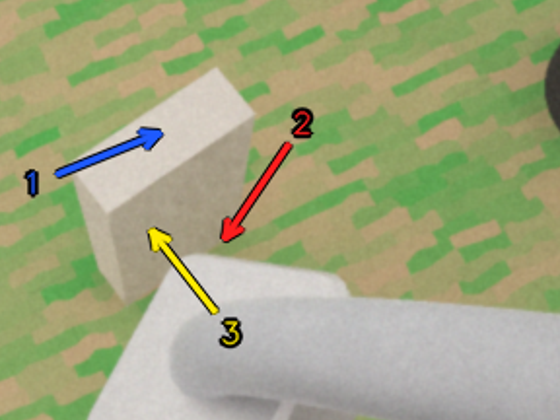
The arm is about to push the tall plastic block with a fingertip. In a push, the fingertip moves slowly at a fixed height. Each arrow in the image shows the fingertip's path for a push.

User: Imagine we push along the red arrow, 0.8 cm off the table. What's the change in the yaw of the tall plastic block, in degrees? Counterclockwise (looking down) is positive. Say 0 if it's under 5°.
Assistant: -40
